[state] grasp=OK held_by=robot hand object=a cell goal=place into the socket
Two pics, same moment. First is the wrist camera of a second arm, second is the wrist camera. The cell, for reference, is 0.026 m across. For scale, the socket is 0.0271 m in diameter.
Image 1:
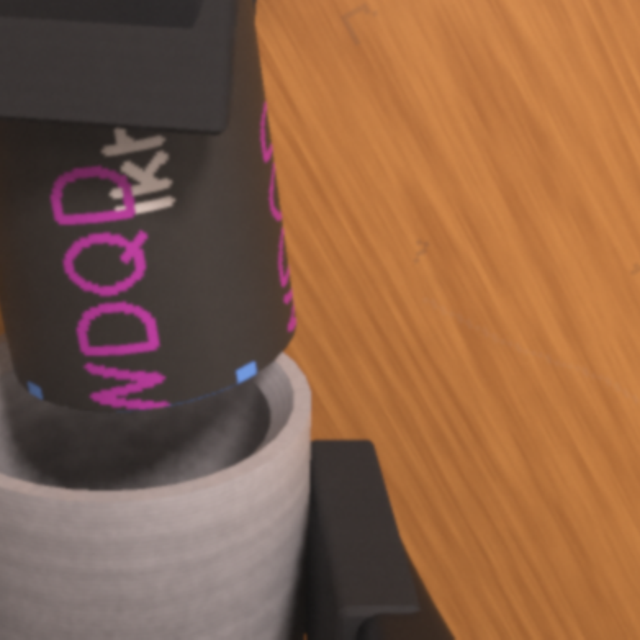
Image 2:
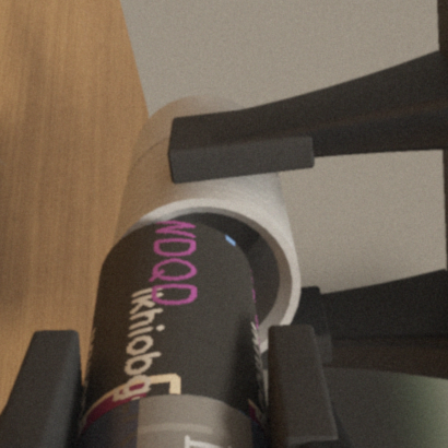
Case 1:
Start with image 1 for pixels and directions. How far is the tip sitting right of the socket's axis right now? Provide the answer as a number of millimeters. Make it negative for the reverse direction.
3.4
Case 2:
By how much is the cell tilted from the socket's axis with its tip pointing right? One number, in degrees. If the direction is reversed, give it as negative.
8
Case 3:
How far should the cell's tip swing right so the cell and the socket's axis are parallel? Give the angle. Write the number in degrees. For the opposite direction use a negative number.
-8
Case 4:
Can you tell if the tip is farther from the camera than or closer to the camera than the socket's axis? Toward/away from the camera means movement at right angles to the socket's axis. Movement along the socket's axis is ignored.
farther
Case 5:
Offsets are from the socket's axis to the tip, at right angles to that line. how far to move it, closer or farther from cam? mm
closer, 4.1 mm
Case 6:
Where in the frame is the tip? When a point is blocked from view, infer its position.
(155, 341)
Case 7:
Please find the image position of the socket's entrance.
(118, 393)
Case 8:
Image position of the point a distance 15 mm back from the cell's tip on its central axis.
(127, 187)
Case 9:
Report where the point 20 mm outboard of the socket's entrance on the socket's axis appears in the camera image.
(112, 179)
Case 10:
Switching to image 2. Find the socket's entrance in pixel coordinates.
(203, 287)
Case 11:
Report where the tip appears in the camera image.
(176, 282)
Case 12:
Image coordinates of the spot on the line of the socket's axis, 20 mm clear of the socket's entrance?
(203, 354)
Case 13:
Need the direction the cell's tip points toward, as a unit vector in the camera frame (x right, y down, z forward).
[-0.05, -0.46, 0.88]
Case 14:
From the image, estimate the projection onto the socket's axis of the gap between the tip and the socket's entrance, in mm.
3.0 mm
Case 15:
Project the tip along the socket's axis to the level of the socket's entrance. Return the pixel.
(176, 274)
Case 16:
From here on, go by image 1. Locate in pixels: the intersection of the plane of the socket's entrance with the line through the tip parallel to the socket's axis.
(155, 370)
